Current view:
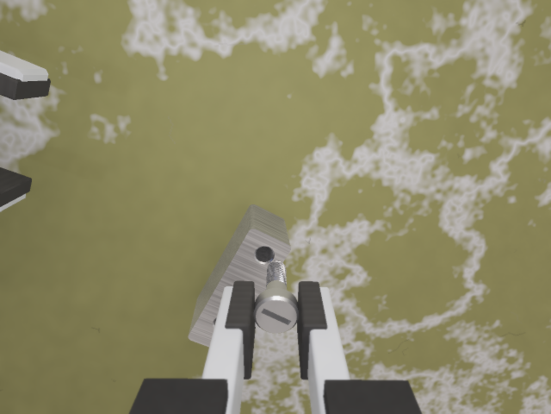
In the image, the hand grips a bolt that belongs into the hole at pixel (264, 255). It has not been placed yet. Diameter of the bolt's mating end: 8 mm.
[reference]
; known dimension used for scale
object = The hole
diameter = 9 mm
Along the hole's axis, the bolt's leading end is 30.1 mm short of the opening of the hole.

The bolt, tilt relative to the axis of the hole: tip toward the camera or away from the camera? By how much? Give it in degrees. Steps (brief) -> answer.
Tip at (276, 268)
20 mm back along its center line: (276, 298)
If it were straight, that would be at (280, 298)
The difference has a component of 0.3 px toward the camera
At about 2.32 px/mm, that's 0.3 / 2.32 = 0.1 mm
Its tail end leans asin(0.1 / 20) = 0° that way
Final answer: 0 degrees
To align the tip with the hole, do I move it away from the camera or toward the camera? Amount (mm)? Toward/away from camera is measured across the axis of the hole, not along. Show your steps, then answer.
Tip at (276, 268), hole at (264, 255)
Gap along the axis ≈ 30.1 mm
Pushed straight in, it lands at (272, 236)
Its miss has a component of 18.0 px toward the camera
Scale that way ≈ 1.78 px/mm
Offset = 18.0 / 1.78 = 10.1 mm
Final answer: Away, 10.1 mm
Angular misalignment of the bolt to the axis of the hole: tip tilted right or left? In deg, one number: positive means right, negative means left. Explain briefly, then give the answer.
Tip at (276, 268)
20 mm back along its center line: (276, 298)
If it were straight, that would be at (280, 298)
The difference has a component of 4.0 px left
At about 2.79 px/mm, that's 4.0 / 2.79 = 1.4 mm
Its tail end leans asin(1.4 / 20) = 4° that way, so its tip points right
Final answer: 4
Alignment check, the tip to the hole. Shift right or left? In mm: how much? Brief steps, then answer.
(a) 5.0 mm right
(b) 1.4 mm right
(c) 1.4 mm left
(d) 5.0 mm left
Tip at (276, 268), hole at (264, 255)
Gap along the axis ≈ 30.1 mm
Pushed straight in, it lands at (272, 236)
Its miss has a component of 9.9 px right
Scale that way ≈ 2.0 px/mm
Offset = 9.9 / 2.0 = 5.0 mm
Final answer: d
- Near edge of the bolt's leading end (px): (275, 260)
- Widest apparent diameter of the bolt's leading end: 18 px
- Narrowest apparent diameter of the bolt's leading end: 16 px
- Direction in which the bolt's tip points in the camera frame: [0.01, -0.36, 0.93]
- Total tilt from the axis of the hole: 4 degrees
